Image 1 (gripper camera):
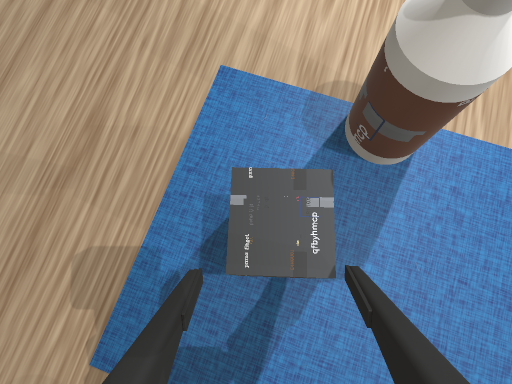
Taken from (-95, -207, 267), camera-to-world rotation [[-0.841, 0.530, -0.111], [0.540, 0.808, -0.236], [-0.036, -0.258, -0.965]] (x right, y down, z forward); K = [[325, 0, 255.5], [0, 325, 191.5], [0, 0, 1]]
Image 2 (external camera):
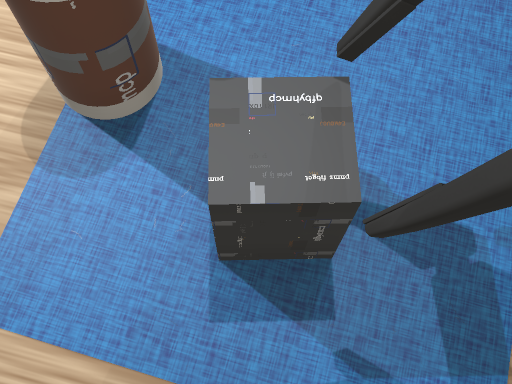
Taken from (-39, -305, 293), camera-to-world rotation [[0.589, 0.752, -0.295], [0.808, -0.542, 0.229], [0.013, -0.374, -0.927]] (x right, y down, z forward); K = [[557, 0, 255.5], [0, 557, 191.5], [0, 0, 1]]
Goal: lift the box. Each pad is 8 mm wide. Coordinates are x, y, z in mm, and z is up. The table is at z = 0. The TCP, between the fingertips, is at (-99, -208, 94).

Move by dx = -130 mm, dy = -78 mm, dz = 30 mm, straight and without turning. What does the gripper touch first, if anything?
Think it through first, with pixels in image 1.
Path of the gripper's tip: (273, 273) to (398, 6)
Height above the table: 94 mm to 124 mm
After 104 mm, a finger hits the bottle at (442, 81).
Answer: The bottle
